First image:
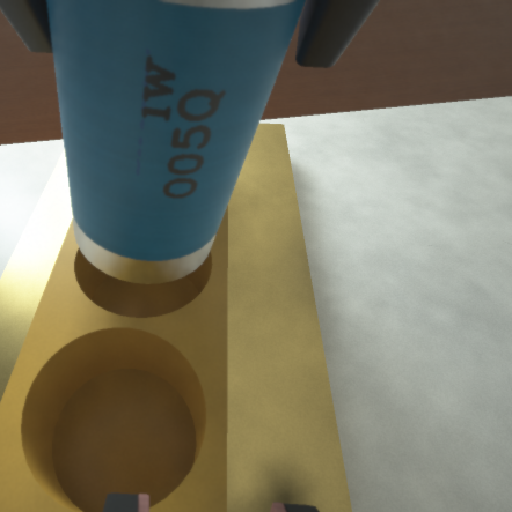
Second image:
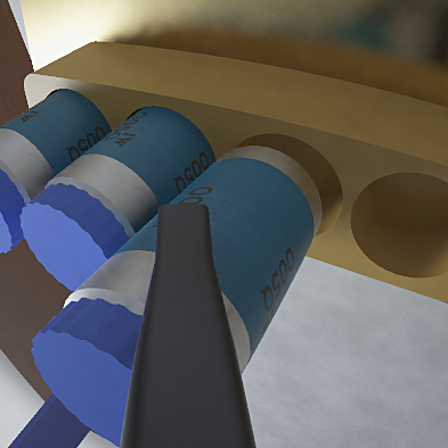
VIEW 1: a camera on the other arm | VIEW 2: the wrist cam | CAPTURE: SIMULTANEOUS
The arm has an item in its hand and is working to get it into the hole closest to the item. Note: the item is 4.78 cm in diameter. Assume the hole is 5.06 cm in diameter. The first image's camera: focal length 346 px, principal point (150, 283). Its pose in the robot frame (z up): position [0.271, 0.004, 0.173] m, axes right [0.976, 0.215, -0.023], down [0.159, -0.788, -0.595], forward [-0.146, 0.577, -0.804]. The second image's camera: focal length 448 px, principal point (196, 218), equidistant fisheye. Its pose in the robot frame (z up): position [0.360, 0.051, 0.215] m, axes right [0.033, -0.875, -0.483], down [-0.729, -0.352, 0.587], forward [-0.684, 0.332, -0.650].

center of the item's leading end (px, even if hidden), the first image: (144, 230)
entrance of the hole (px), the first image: (143, 258)
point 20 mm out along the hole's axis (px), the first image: (140, 218)
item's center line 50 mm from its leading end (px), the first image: (162, 82)
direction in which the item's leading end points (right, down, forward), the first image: [-0.10, 0.56, 0.82]
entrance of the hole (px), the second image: (282, 189)
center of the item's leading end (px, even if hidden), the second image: (263, 201)
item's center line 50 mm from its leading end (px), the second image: (205, 276)
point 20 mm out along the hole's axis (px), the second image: (263, 218)
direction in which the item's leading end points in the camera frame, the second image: [0.47, -0.49, 0.74]
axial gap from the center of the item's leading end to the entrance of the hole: 10.6 mm
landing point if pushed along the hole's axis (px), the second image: (273, 186)
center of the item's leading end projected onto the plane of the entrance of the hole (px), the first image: (145, 251)
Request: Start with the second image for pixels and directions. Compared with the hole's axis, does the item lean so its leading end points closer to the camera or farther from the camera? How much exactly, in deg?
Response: farther, 7°
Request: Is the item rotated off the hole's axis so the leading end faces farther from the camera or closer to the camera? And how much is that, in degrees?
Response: farther, 7°
